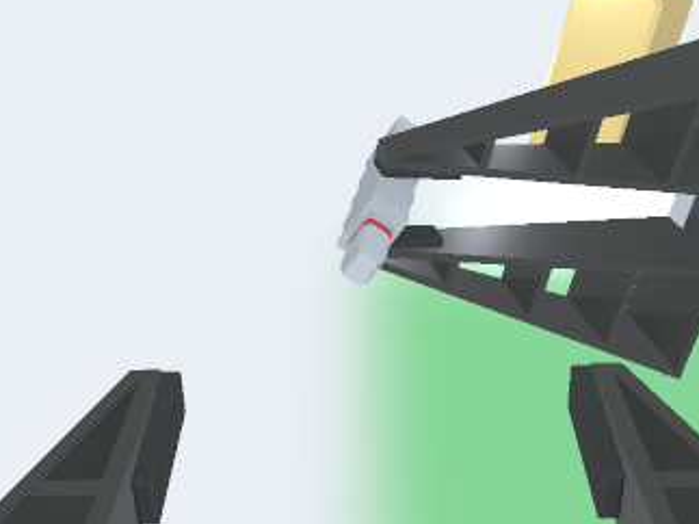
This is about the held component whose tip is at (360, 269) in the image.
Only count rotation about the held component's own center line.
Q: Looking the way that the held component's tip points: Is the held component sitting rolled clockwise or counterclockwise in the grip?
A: Counterclockwise
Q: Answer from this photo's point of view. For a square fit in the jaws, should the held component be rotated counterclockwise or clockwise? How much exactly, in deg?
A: Counterclockwise, 21°
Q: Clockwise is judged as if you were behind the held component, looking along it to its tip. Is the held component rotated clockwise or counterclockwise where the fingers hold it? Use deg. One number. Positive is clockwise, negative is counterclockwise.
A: -21
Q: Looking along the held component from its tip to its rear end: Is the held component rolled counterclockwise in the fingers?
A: No
